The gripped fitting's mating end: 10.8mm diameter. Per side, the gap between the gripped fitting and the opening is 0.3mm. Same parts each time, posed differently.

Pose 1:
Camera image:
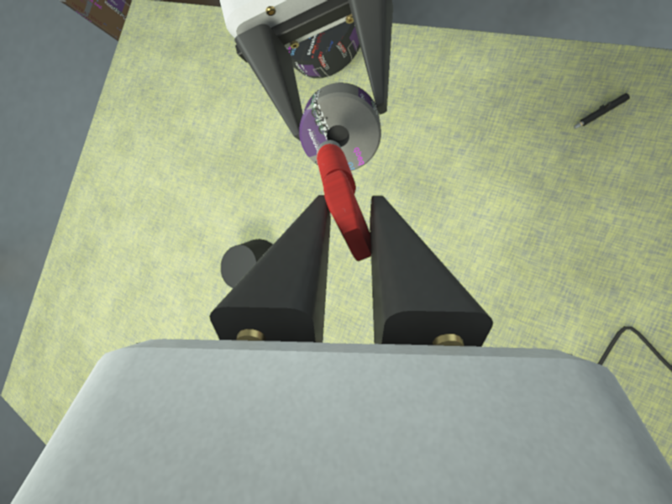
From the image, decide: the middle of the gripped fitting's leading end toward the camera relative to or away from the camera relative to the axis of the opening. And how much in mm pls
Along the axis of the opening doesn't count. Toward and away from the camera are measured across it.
toward, 3.5 mm

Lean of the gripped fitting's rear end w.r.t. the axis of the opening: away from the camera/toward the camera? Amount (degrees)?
toward, 2°

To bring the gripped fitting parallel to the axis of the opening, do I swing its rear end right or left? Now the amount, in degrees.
left, 11°

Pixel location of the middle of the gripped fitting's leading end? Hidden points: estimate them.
(329, 152)

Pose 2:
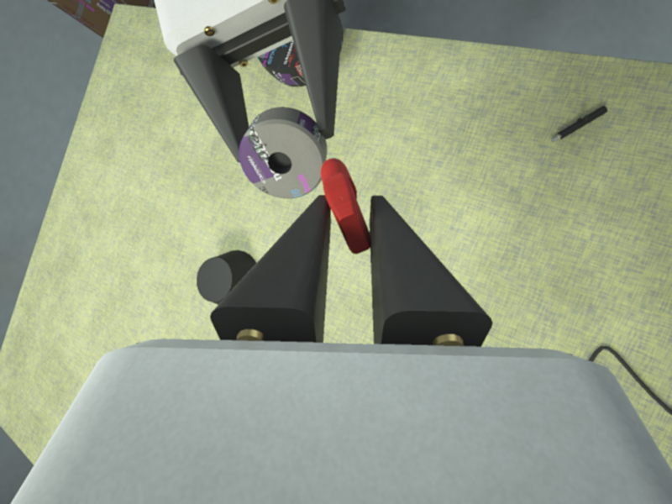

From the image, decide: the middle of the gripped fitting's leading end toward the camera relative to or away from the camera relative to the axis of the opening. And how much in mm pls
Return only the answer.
toward, 7.7 mm

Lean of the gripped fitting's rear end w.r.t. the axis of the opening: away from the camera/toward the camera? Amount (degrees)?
toward, 14°

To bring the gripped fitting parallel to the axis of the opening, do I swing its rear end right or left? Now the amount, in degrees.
left, 5°

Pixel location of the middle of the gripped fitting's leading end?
(333, 169)

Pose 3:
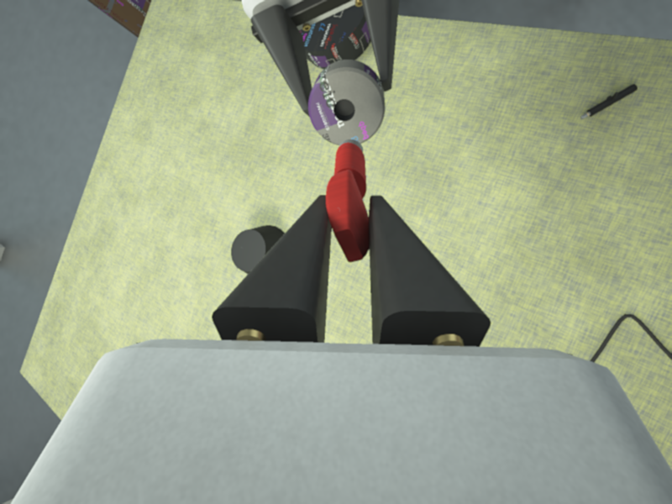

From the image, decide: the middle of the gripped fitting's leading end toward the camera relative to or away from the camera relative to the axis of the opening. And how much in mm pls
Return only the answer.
away, 0.6 mm

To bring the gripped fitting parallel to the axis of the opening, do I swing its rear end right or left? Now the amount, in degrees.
left, 2°

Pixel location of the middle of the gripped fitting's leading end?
(350, 150)

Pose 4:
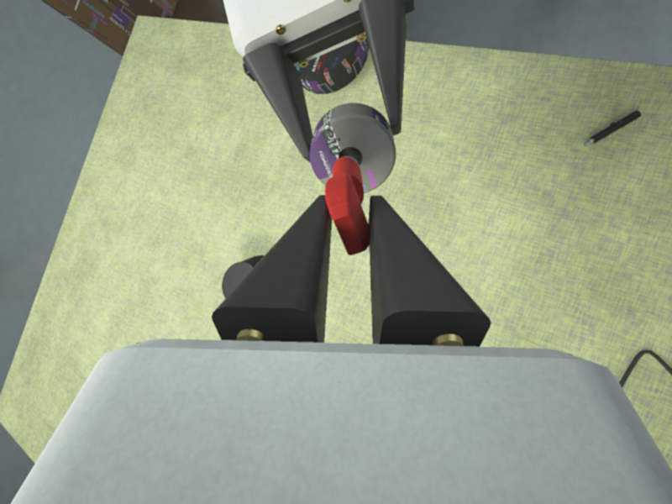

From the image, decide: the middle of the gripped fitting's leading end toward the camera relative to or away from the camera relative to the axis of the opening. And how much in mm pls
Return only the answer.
toward, 0.3 mm

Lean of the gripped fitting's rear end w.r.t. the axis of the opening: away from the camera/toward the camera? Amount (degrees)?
toward, 9°

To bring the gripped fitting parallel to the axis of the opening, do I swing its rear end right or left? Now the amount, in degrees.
left, 1°

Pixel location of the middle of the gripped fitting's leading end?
(347, 167)

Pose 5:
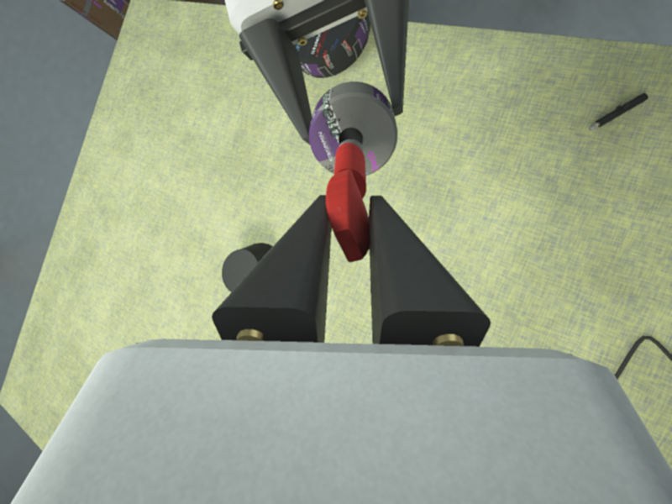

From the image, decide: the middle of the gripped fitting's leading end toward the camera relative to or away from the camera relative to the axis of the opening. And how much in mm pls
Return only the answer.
toward, 0.2 mm

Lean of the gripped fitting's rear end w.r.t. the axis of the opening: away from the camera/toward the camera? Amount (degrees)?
0°

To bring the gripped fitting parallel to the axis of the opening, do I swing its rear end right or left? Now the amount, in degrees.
0°

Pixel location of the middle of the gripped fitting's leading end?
(350, 150)

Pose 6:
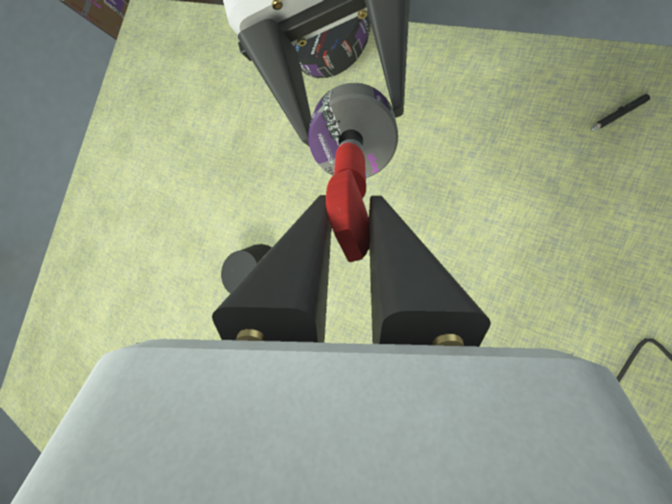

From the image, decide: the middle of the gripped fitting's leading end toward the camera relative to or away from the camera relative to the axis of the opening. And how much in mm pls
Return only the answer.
0.0 mm

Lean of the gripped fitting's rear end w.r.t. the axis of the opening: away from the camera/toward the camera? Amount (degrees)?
0°

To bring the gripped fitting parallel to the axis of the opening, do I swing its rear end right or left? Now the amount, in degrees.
0°

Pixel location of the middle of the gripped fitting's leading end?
(350, 150)

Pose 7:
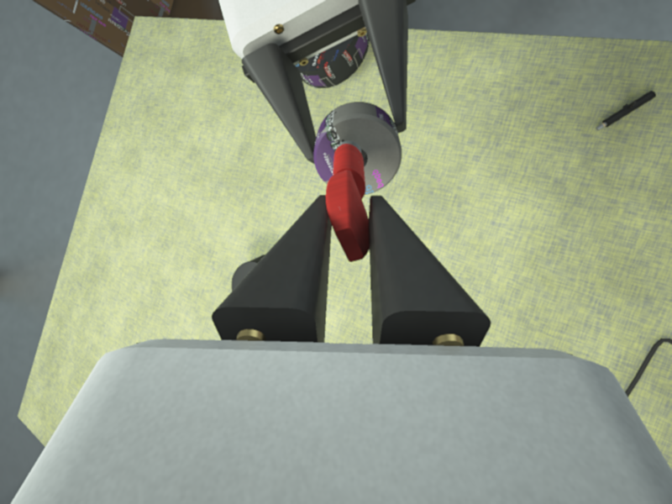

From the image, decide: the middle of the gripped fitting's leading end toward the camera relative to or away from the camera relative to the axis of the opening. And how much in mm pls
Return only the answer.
toward, 6.4 mm

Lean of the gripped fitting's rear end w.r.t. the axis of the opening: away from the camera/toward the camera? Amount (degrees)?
0°

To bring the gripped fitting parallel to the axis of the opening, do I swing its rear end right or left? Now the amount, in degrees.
left, 1°

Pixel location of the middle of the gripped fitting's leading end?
(348, 152)

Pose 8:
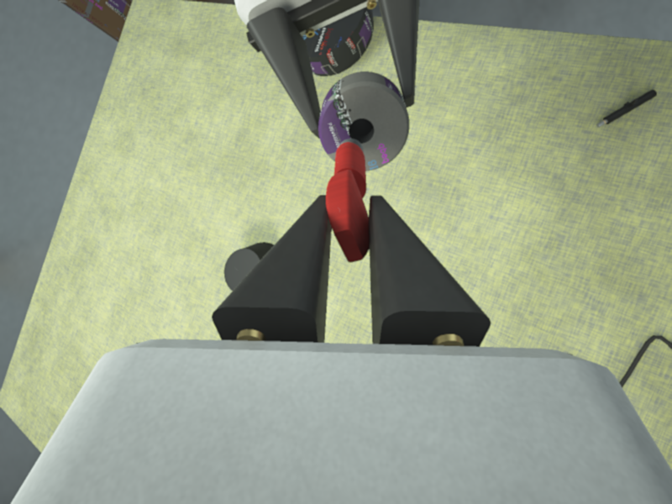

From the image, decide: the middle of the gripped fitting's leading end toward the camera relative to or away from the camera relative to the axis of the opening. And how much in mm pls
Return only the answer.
away, 3.7 mm

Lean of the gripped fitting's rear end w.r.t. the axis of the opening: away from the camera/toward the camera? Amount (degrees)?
away, 1°

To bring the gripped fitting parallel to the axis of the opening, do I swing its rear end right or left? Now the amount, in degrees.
0°

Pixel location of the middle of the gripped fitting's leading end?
(350, 150)
